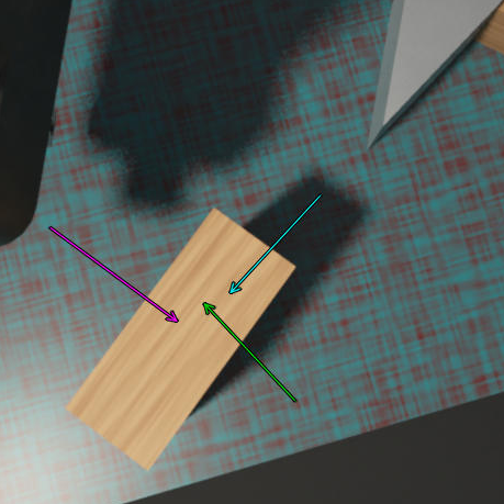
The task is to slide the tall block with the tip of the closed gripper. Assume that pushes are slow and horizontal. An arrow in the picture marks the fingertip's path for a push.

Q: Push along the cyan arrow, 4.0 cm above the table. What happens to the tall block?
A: It slides along with almost no turn.
